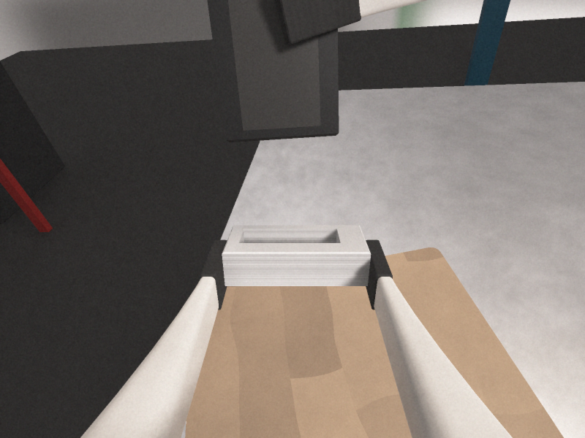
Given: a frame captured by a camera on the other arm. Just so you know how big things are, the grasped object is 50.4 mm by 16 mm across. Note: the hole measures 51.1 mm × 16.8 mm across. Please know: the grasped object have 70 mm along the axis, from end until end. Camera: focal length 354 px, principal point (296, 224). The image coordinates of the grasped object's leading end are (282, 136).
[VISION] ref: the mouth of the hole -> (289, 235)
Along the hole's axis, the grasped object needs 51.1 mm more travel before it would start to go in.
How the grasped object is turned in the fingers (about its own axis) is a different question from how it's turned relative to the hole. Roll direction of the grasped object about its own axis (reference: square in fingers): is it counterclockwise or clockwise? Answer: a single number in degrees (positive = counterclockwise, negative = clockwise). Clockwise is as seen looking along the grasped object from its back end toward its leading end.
-17
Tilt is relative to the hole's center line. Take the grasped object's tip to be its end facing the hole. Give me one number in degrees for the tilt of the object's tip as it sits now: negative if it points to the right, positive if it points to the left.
-3°
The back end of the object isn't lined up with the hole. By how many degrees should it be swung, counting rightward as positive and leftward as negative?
+3°
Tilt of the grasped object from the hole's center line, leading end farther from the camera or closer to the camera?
closer
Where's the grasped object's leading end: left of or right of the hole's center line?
left
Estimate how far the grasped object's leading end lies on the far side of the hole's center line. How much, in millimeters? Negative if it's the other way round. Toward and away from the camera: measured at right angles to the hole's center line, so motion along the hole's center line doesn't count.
+1.5
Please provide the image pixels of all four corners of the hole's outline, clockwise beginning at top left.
(243, 228), (337, 228), (340, 242), (238, 242)
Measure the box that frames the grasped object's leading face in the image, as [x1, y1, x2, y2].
[229, 131, 335, 142]
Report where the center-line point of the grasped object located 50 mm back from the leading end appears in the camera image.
(273, 13)
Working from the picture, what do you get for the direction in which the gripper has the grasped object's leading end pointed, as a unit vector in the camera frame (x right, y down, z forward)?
[0.06, 0.92, 0.39]
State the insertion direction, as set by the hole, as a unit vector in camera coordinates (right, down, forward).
[0.00, 0.91, 0.42]
